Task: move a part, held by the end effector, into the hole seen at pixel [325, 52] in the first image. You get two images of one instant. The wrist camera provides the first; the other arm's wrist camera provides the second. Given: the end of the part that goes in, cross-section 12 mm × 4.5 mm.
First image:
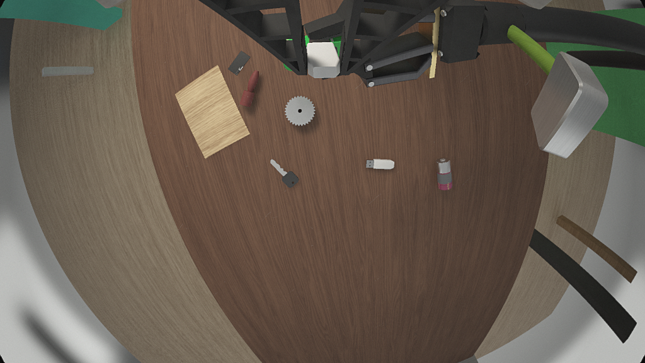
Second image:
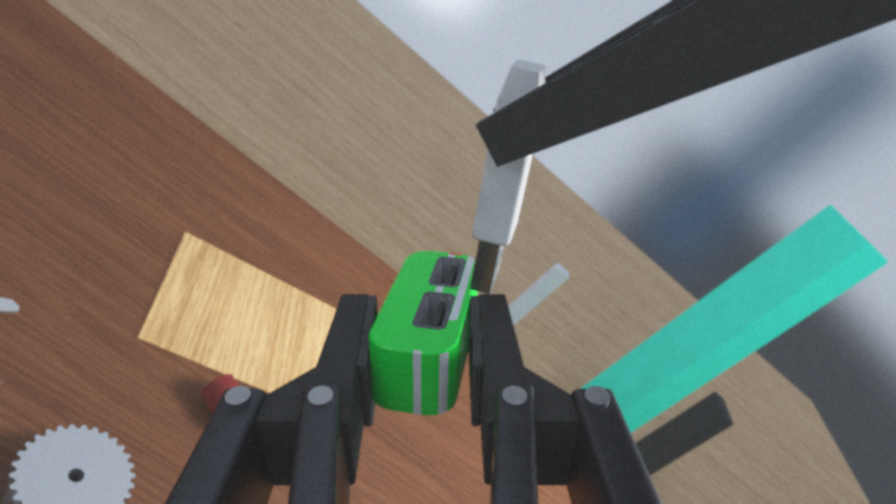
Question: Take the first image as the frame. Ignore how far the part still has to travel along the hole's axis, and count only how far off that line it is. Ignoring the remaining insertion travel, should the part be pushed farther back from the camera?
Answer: Yes.

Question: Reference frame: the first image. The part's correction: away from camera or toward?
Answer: Away from the camera.

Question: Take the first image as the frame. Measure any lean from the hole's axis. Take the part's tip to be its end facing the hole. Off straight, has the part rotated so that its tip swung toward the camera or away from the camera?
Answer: Away from the camera

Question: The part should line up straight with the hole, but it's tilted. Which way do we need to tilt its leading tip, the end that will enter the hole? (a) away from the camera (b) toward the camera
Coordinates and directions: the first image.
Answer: b
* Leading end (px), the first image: (319, 42)
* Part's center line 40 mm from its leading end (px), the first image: (324, 67)
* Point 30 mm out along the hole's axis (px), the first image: (332, 75)
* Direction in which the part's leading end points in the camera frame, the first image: [-0.07, -0.78, 0.62]
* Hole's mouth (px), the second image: (434, 309)
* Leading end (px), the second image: (484, 279)
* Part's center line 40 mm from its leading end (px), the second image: (522, 96)
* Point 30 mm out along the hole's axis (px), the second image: (436, 180)
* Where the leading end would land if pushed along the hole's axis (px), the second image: (483, 304)
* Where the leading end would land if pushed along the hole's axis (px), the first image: (318, 38)
